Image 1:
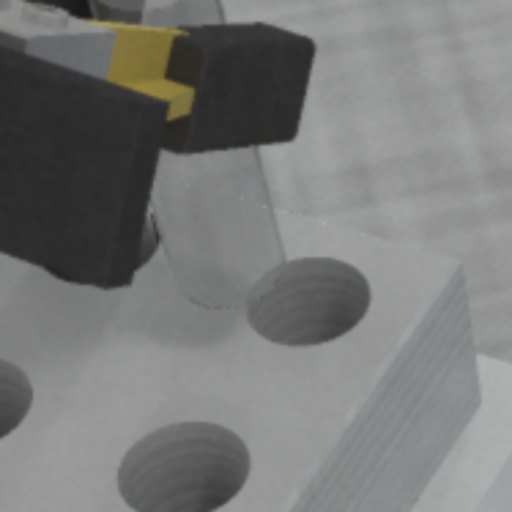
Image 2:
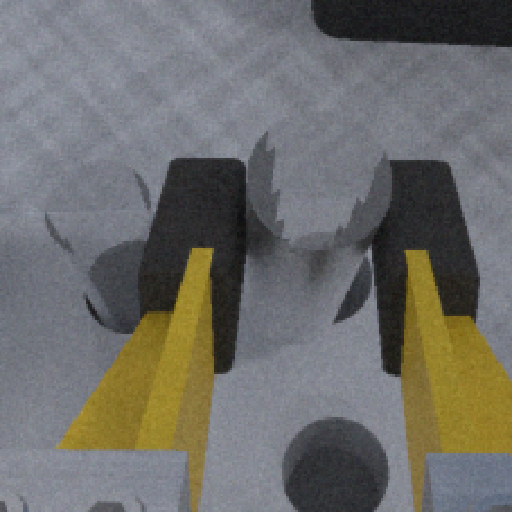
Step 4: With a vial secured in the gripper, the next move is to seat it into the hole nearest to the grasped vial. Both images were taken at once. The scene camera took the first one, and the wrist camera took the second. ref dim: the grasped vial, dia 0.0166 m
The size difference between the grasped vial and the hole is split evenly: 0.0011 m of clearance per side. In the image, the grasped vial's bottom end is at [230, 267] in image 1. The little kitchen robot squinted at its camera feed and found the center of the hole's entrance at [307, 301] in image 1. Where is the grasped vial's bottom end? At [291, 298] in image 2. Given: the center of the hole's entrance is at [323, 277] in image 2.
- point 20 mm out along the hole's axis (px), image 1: [289, 204]
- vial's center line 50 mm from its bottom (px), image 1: [167, 43]
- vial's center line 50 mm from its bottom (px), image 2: [310, 218]
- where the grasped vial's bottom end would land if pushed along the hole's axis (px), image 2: [292, 320]
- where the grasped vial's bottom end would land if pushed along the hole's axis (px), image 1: [242, 327]

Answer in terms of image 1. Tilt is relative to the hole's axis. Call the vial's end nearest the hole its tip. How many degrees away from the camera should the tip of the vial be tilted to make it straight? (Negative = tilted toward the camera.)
-8°

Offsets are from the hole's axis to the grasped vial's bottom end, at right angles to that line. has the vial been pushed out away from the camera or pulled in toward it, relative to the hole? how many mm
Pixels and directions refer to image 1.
pulled in toward the camera, 3 mm

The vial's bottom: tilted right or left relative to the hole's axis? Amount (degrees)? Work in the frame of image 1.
right, 2°

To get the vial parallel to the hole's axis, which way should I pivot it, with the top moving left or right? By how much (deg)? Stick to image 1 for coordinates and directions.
right, 2°

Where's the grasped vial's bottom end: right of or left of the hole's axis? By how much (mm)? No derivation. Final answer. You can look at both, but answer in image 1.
left, 10 mm

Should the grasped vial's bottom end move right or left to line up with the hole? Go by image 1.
right
